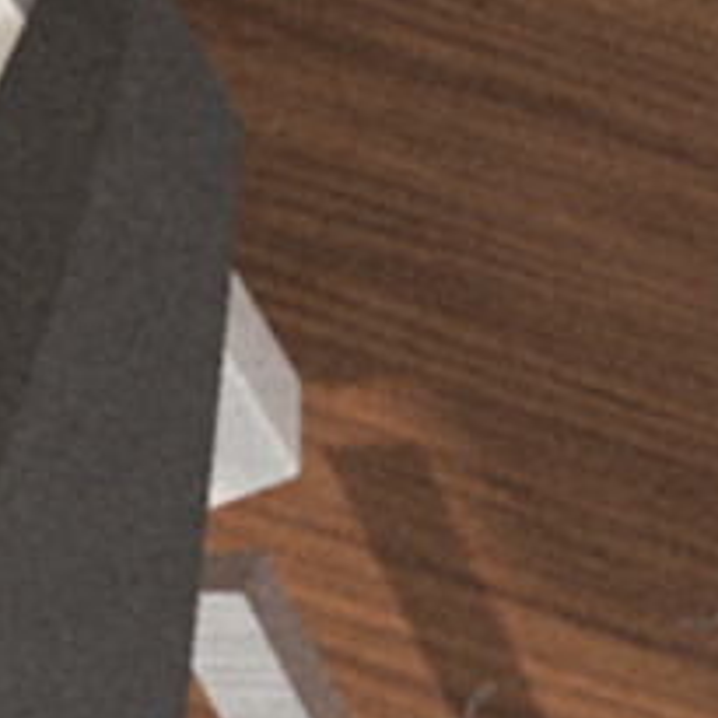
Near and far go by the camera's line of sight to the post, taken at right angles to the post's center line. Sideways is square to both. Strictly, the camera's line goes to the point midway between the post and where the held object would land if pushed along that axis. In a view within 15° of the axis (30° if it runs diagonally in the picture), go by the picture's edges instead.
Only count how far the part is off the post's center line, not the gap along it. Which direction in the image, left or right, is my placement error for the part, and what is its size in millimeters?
Right, 3.3 mm
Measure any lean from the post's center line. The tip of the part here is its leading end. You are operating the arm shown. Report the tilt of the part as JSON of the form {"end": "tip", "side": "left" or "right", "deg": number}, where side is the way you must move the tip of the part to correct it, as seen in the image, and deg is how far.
{"end": "tip", "side": "left", "deg": 4}
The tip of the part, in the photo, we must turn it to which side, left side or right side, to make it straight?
left
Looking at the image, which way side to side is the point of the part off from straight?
Right
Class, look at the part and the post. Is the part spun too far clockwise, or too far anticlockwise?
anticlockwise
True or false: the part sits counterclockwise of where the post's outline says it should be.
True.
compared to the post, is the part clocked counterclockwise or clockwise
counterclockwise
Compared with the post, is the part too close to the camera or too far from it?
Too far
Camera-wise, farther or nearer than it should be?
Farther
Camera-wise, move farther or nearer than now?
Nearer
